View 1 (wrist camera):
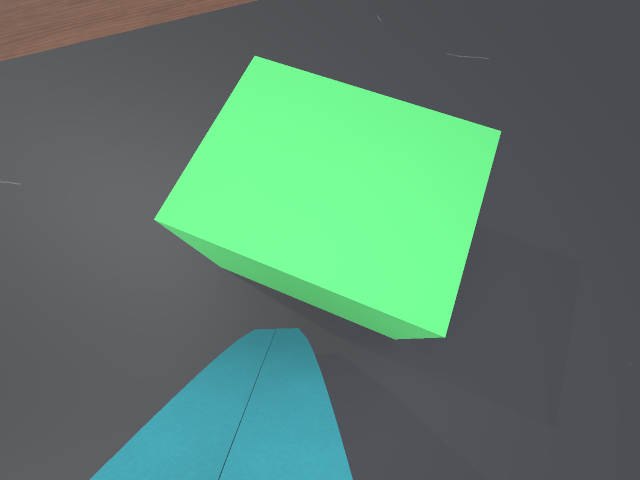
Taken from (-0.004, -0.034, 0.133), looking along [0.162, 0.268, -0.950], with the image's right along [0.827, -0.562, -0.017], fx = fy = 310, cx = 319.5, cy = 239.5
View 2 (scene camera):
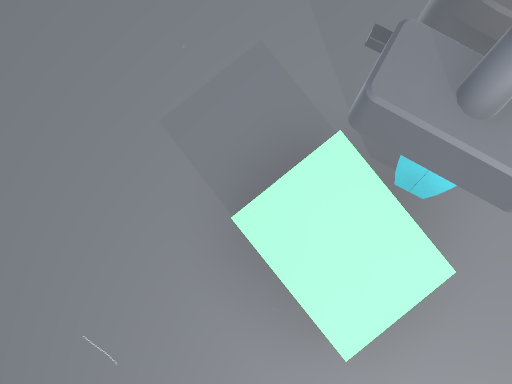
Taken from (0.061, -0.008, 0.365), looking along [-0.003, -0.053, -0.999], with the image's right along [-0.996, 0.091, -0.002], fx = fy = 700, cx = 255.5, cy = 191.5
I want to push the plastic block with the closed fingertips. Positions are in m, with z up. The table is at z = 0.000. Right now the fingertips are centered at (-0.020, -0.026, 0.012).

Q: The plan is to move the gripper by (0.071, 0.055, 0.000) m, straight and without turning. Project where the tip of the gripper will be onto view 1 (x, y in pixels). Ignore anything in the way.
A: (348, 149)

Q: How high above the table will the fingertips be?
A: 0.012 m

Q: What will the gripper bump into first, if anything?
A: The plastic block

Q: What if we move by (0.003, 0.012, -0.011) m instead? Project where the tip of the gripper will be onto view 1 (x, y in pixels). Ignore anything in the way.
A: (272, 319)

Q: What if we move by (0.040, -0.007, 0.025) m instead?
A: (389, 294)
